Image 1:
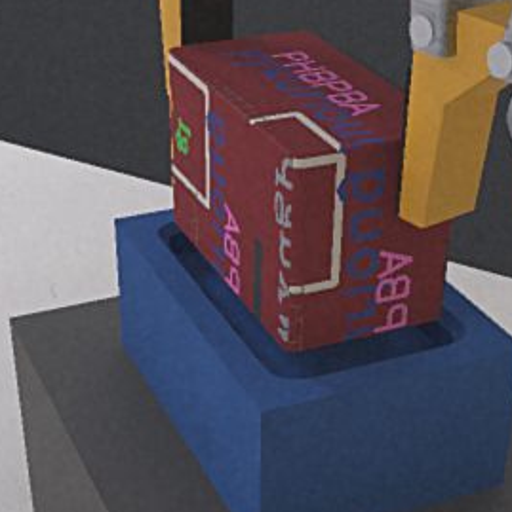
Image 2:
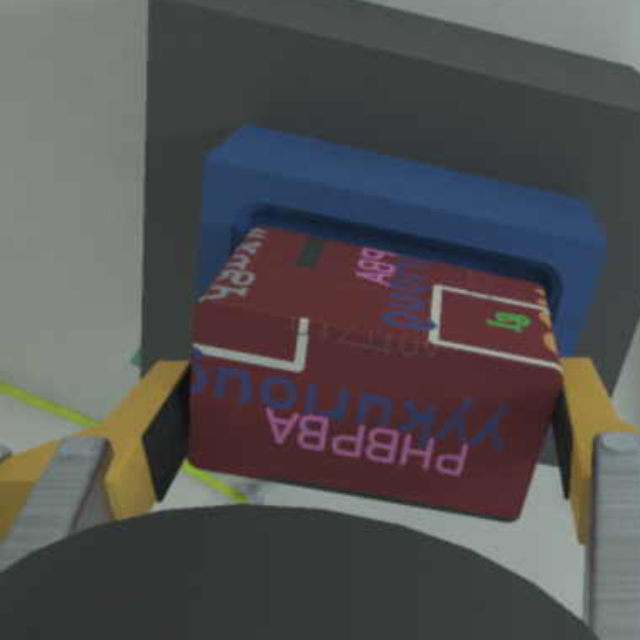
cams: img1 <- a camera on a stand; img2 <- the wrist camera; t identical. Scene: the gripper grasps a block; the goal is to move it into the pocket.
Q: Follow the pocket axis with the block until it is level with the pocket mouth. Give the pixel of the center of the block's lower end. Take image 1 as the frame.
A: [298, 277]
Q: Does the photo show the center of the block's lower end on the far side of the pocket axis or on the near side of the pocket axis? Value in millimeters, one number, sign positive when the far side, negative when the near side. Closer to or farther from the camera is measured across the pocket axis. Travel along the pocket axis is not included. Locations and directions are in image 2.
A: -1
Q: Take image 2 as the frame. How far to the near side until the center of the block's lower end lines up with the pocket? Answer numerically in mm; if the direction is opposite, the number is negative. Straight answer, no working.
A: -1
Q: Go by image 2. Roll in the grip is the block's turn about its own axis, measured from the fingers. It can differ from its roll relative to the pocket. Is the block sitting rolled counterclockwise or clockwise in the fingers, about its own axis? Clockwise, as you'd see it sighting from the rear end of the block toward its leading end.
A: Clockwise
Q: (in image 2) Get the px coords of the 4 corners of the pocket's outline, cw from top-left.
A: [243, 208], [558, 275], [514, 425], [230, 371]
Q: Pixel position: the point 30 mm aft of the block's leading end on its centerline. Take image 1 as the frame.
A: [303, 115]
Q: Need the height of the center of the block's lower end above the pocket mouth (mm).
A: 3 mm
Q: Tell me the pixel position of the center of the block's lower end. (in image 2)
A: [388, 327]
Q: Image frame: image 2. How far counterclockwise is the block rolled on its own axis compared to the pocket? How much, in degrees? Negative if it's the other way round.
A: 0
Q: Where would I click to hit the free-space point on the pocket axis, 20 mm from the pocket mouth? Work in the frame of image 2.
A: [379, 371]
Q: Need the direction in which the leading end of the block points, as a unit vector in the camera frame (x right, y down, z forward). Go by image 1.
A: [-0.01, 0.83, 0.55]
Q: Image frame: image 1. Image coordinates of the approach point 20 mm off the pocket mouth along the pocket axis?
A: [304, 181]
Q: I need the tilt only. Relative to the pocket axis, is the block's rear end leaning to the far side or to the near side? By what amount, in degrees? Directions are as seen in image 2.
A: 0°
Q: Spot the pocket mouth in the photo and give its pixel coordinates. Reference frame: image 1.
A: [300, 277]
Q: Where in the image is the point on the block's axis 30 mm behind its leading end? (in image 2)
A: [373, 404]
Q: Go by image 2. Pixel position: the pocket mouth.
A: [389, 324]
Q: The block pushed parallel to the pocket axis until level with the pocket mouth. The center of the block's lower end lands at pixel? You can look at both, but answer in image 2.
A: [389, 321]
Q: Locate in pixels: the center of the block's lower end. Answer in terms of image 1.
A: [298, 265]
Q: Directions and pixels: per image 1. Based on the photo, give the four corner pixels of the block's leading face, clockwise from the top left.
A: [170, 218], [307, 194], [446, 319], [287, 355]
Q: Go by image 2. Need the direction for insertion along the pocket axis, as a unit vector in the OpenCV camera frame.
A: [0.00, -0.50, 0.87]
